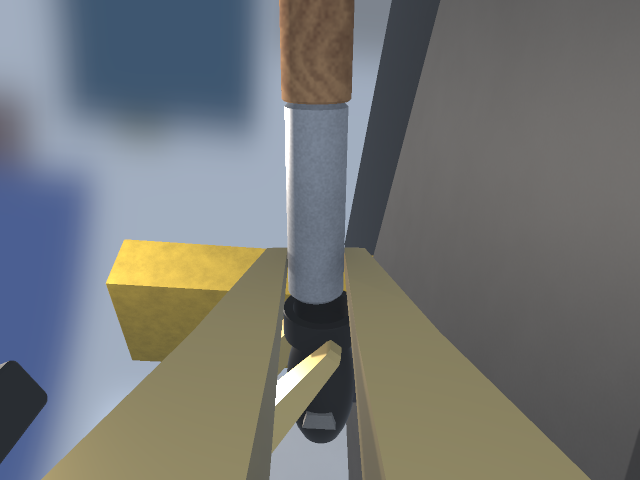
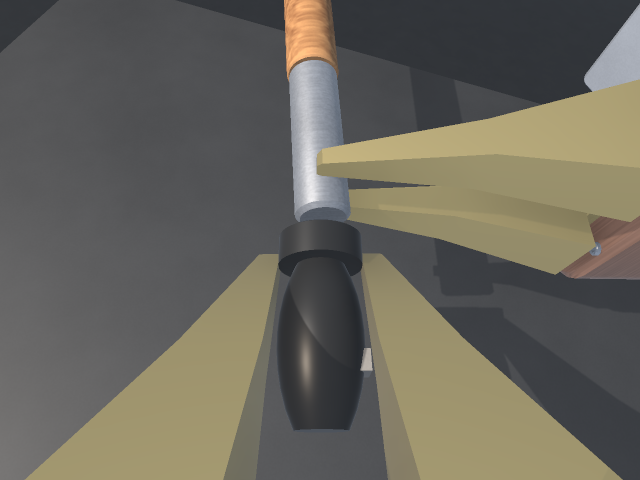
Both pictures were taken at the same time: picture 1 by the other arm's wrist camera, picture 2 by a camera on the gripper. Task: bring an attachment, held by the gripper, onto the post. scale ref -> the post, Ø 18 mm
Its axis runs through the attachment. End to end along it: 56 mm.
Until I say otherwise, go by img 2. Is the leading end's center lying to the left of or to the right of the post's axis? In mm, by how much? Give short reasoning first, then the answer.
Leading end at (320, 238), post at (323, 218)
Gap along the axis ≈ 5.9 mm
Pushed straight on, it lands at (319, 221)
Its miss has a component of 4.2 px to the left
Scale that way ≈ 3.12 px/mm
Offset = 4.2 / 3.12 = 1.3 mm
Final answer: 1.3 mm left

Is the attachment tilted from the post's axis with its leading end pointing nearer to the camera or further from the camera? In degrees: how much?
0°

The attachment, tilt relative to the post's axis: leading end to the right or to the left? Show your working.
Leading end at (320, 238)
50 mm back along its center line: (321, 405)
If it were straight, that would be at (331, 405)
The difference has a component of 10.3 px to the left
At about 3.72 px/mm, that's 10.3 / 3.72 = 2.8 mm
Its rear end leans asin(2.8 / 50) = 3° that way, so its leading end points to the right
Final answer: right

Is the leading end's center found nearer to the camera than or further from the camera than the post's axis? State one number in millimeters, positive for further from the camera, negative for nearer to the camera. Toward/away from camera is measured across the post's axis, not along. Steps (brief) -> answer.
Img 2: leading end at (320, 238), post at (323, 218)
Img 1: leading end at (321, 306), post at (315, 292)
Let g be the gap along the axis, d the offset away from img 2's camera, and s the offset to the right in img 2
s ≈ -1.3 mm
In img 2 it looks 6.1 mm out along the axis: 0.88 g + 0.47 d = 6.1
In img 1 it looks 2.0 mm across the axis (right is positive): 1.0 d - 0.09 s = 2.0
Solving: g = 5.9 mm, d = 1.9 mm
Final answer: 1.9

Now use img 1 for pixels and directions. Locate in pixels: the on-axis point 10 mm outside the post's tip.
(315, 318)

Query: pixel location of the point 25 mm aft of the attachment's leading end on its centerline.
(321, 364)

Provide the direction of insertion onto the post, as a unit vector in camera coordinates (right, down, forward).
[0.00, -0.93, -0.38]

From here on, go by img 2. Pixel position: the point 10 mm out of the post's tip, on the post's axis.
(325, 247)

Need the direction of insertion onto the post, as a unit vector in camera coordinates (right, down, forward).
[-0.06, -0.89, 0.44]

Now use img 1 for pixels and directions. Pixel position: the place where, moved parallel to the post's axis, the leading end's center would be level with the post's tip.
(321, 290)
